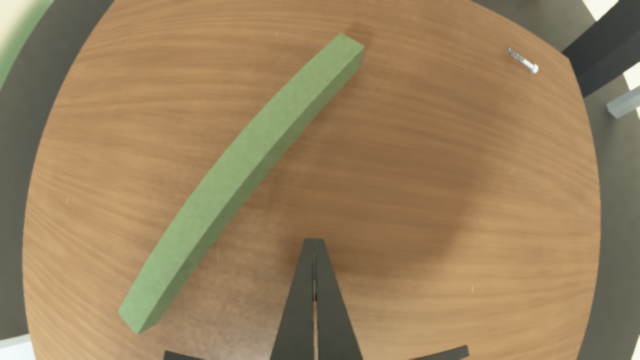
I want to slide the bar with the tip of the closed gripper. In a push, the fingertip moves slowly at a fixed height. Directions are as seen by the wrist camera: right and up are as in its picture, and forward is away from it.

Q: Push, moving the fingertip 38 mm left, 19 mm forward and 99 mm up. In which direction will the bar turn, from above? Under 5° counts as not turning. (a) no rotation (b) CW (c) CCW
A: c
